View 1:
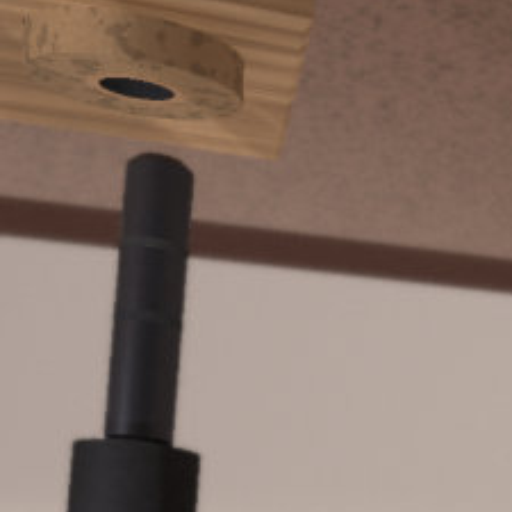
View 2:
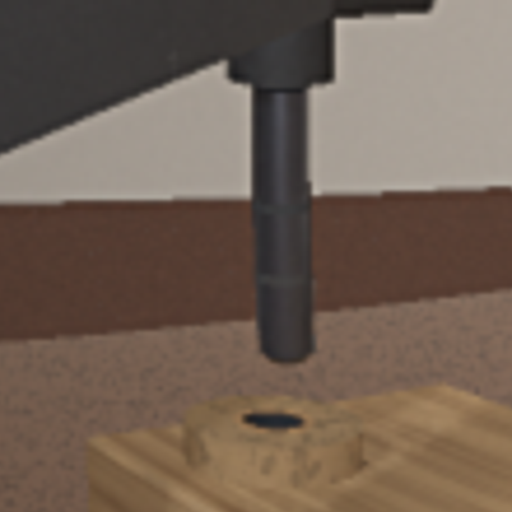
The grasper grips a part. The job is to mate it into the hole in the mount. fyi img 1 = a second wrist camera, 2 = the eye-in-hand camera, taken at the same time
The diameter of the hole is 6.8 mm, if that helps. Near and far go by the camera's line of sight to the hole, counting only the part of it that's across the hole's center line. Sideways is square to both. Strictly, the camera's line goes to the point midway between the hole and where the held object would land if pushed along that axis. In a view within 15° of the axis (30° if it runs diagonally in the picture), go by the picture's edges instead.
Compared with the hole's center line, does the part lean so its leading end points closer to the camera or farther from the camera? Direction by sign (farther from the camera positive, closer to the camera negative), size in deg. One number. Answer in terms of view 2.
6
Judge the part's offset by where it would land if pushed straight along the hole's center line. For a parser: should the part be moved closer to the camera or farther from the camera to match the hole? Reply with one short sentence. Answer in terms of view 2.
It should be moved closer to the camera.
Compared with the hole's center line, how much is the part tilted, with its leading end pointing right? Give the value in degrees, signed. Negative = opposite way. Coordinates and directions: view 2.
3
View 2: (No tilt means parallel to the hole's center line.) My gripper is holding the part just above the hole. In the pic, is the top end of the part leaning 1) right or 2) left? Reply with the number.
2
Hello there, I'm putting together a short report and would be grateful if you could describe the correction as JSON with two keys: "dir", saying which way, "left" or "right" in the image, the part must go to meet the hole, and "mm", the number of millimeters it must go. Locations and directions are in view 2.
{"dir": "left", "mm": 1.5}
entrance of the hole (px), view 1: [137, 88]
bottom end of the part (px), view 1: [161, 161]
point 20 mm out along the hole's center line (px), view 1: [133, 291]
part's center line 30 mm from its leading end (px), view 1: [137, 449]
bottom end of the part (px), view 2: [287, 357]
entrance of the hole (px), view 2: [273, 420]
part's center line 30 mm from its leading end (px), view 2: [280, 78]
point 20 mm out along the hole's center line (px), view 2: [276, 233]
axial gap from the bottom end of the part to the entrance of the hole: 6.0 mm
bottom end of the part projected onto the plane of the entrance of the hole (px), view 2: [287, 411]
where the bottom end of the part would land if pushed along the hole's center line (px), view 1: [162, 102]
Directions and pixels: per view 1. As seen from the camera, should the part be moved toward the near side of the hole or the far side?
near
